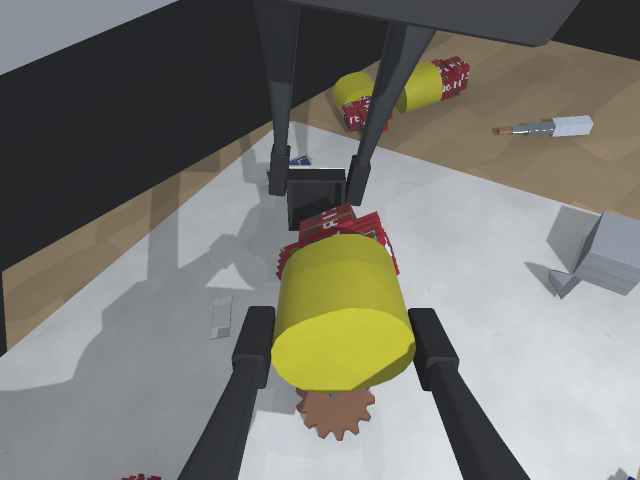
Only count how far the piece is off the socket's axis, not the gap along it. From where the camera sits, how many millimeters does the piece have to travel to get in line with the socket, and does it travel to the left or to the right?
11 mm, to the left
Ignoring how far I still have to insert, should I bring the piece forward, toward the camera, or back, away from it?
I should bring it forward.
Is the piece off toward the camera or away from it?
away
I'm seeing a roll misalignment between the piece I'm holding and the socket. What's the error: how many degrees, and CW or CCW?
25° CCW
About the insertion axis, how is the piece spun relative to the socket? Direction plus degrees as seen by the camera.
CCW 25°
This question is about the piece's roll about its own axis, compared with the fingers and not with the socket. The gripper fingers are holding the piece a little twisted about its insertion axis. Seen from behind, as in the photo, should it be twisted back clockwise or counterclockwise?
Clockwise
